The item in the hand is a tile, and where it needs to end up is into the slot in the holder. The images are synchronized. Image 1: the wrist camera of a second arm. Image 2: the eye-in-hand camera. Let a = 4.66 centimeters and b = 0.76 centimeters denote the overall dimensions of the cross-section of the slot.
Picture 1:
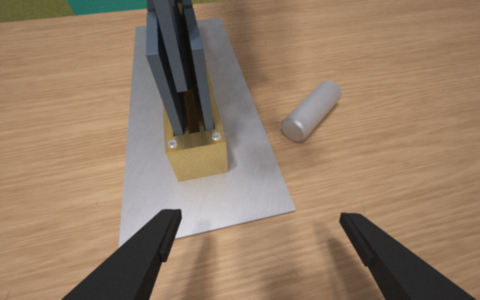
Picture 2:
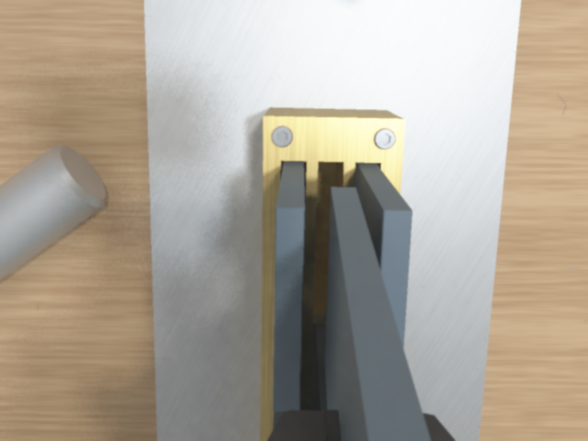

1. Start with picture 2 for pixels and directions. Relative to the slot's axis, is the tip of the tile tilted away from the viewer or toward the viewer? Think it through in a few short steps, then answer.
If it were straight, the tile would be seen about 18° from end-on
It's seen about 22° from end-on
Its back end leans 22 - 18 = 4° away from the viewer, so its tip points toward the viewer
Answer: toward
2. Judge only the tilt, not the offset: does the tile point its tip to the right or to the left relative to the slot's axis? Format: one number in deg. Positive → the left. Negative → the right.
-1
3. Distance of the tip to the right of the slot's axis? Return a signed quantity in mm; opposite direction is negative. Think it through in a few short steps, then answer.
Tip at [339, 276], slot at [328, 240]
Gap along the axis ≈ 34.3 mm
Pushed straight in, it lands at [332, 240]
Its miss has a component of 4.5 px to the right
Scale that way ≈ 3.39 px/mm
Offset = 4.5 / 3.39 = 1.3 mm
Answer: 1.3
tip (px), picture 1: [179, 70]
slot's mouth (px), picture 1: [191, 109]
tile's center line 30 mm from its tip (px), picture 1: [168, 18]
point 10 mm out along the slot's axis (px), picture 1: [188, 99]
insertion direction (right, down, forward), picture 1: [-0.01, 0.59, 0.81]
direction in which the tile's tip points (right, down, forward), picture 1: [0.00, 0.64, 0.77]
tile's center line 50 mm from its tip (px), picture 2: [353, 384]
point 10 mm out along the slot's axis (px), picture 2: [329, 249]
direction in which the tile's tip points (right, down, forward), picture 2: [0.02, -0.29, 0.96]
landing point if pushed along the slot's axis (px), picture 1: [189, 109]
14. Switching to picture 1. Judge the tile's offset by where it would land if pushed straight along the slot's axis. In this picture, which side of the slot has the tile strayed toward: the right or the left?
It has strayed toward the left.
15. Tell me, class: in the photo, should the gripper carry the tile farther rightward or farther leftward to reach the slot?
It should carry it farther rightward.
